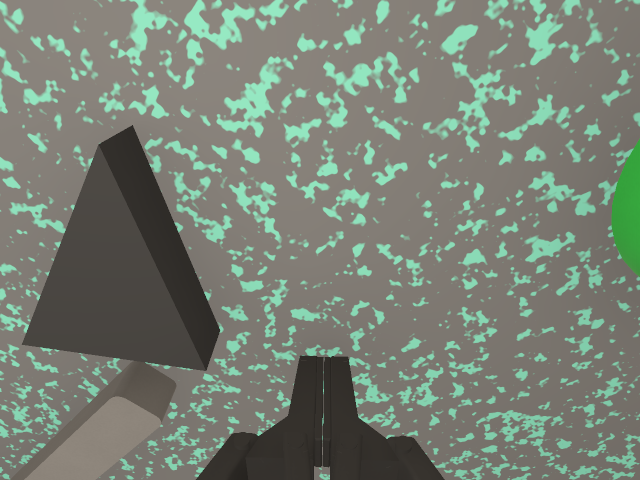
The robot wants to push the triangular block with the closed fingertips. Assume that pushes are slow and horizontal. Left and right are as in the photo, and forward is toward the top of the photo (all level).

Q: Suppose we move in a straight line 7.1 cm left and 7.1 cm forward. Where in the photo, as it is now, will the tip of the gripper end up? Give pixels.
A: (77, 185)

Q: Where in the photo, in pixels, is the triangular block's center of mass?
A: (125, 280)

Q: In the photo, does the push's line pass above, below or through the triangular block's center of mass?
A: Above it

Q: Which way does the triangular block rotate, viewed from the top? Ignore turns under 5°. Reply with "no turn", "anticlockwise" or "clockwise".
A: anticlockwise

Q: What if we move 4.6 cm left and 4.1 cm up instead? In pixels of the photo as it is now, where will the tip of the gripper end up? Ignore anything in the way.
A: (157, 477)

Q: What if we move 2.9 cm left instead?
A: (244, 368)

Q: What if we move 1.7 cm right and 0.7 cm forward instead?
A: (371, 356)

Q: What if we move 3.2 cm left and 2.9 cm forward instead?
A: (227, 303)
